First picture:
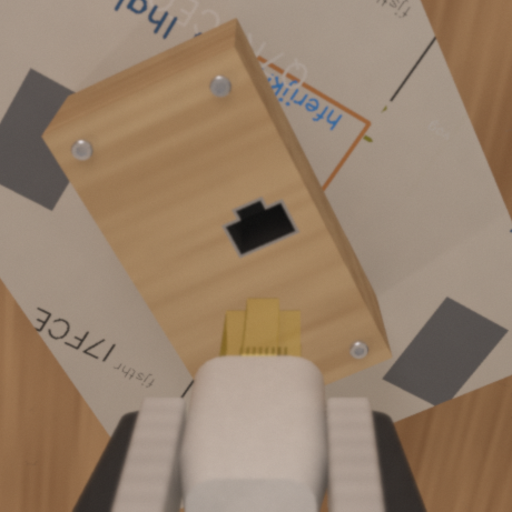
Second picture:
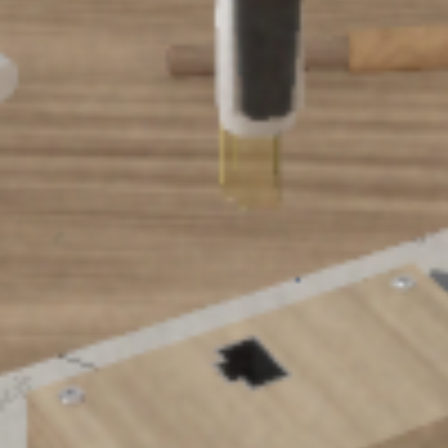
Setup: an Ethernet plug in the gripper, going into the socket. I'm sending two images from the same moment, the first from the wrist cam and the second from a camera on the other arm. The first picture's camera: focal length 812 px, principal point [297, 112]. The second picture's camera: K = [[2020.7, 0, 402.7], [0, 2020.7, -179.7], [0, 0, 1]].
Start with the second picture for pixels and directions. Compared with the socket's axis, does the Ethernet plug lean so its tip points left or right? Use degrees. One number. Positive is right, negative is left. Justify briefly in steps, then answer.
Tip at [255, 188]
10 mm back along its center line: [255, 135]
If it were straight, that would be at [256, 133]
The difference has a component of 1.0 px left
At about 6.34 px/mm, that's 1.0 / 6.34 = 0.2 mm
Its rear end leans asin(0.2 / 10) = 1° that way, so its tip points right
Final answer: 1
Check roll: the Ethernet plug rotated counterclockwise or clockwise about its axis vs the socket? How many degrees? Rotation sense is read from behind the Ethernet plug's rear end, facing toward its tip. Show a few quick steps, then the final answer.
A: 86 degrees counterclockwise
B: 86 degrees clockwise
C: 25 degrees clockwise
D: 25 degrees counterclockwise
Across its tip, its midline runs from [228, 190] to [283, 187]
Matched to the socket, that would run from [231, 196] to [279, 180]
So it's rolled about 25° clockwise
Final answer: C
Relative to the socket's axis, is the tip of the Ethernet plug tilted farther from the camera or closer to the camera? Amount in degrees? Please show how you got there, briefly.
If it were straight, the Ethernet plug would be seen about 59° from end-on
It's seen about 56° from end-on
Its rear end leans 59 - 56 = 3° closer to the camera, so its tip points farther from the camera
Final answer: 3 degrees farther
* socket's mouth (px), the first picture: [260, 228]
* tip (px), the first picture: [263, 327]
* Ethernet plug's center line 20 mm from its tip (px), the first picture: [257, 412]
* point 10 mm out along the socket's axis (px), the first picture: [261, 254]
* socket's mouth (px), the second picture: [252, 362]
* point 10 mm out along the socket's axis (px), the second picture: [253, 311]
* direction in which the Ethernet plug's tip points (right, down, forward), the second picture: [-0.03, 0.92, 0.40]
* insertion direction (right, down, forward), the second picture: [-0.04, 0.94, 0.35]
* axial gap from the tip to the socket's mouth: 33.0 mm
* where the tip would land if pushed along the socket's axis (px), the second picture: [252, 362]
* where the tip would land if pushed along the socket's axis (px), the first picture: [261, 228]
